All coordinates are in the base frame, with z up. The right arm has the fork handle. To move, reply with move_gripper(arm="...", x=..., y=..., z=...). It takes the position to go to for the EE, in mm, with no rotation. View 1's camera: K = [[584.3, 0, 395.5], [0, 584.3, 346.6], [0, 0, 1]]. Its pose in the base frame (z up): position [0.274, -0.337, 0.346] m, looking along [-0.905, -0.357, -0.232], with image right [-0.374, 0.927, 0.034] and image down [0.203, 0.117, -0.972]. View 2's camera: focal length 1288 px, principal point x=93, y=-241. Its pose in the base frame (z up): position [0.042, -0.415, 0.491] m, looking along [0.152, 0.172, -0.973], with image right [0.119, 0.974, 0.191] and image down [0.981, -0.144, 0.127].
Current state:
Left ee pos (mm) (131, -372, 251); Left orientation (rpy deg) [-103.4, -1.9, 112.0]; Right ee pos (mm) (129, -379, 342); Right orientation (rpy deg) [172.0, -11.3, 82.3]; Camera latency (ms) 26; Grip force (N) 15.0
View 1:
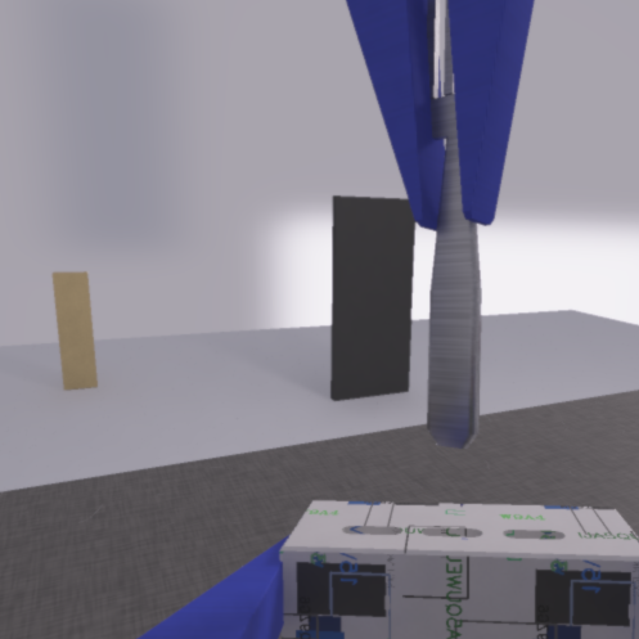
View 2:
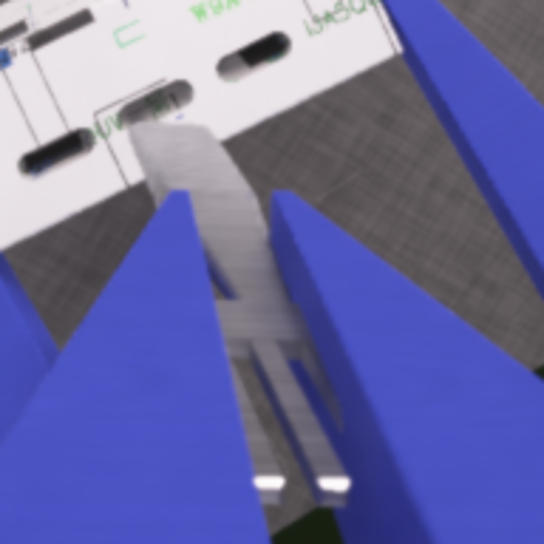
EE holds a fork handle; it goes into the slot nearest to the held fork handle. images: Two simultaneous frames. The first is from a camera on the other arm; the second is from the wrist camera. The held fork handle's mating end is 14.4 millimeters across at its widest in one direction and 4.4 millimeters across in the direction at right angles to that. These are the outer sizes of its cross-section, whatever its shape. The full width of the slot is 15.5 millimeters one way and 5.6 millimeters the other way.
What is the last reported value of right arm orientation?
[172.0, -11.3, 82.3]
